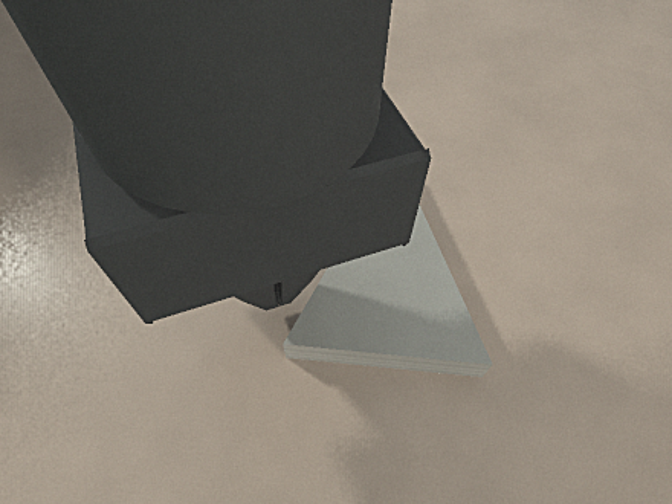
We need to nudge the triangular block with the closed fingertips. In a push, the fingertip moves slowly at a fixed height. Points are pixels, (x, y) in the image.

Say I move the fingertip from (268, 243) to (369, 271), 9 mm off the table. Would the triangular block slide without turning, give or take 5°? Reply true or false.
true
